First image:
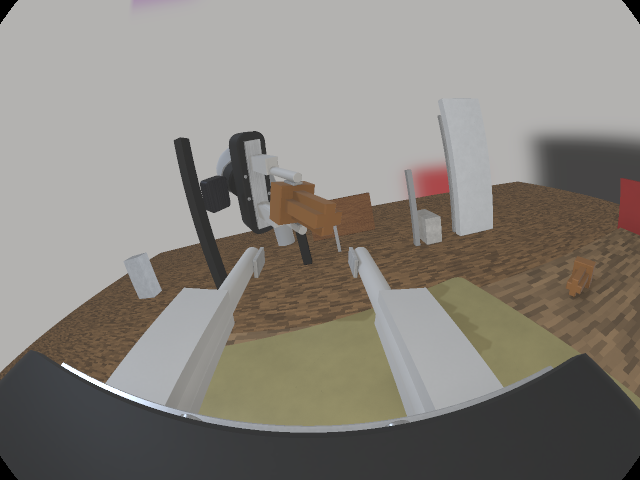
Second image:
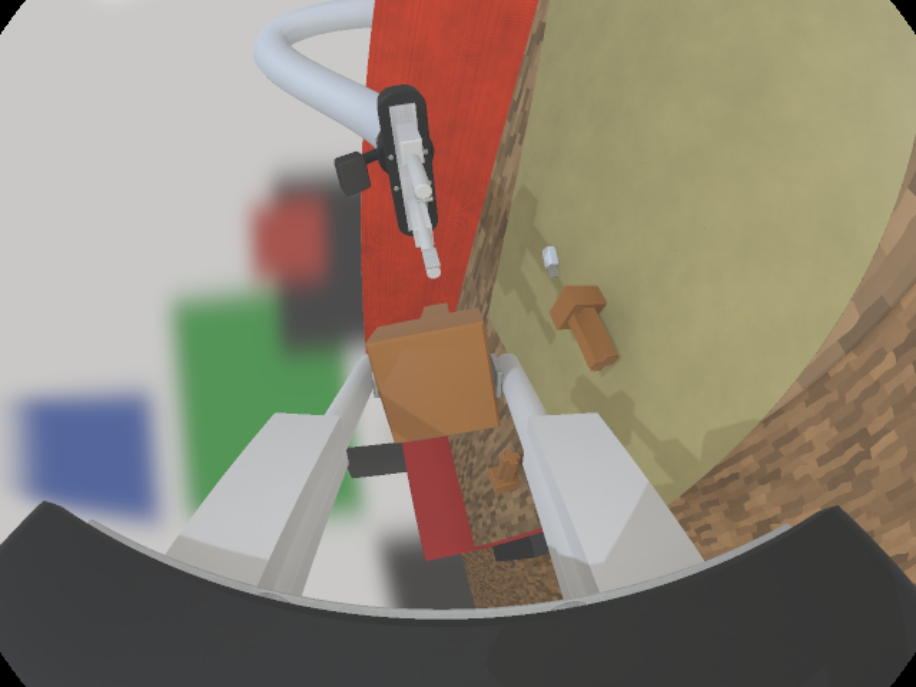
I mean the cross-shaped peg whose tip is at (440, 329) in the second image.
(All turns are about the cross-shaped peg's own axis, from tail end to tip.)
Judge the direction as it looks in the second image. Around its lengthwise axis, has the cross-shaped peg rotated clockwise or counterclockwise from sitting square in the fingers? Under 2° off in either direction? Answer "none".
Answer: Counterclockwise

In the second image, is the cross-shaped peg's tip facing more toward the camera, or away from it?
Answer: Away

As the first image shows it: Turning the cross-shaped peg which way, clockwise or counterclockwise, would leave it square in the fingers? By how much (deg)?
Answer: Counterclockwise, 11°

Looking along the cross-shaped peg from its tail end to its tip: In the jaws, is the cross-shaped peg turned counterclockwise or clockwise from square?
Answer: Counterclockwise
